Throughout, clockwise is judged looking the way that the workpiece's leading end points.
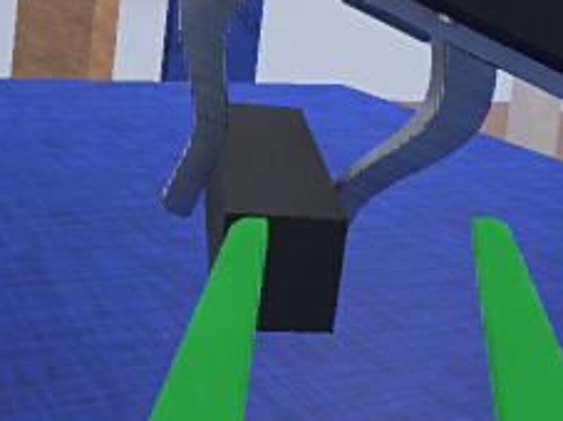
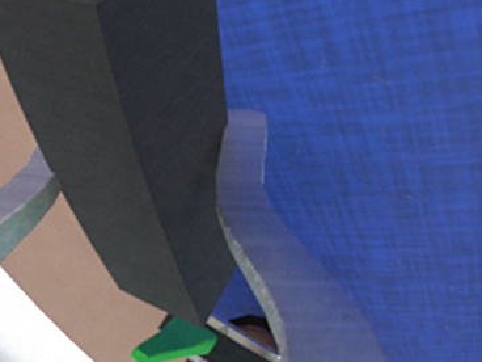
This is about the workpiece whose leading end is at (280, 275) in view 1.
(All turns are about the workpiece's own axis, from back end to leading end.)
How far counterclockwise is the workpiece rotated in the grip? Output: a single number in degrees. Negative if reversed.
-20

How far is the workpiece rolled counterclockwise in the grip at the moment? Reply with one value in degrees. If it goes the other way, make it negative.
-20

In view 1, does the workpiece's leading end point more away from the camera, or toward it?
toward
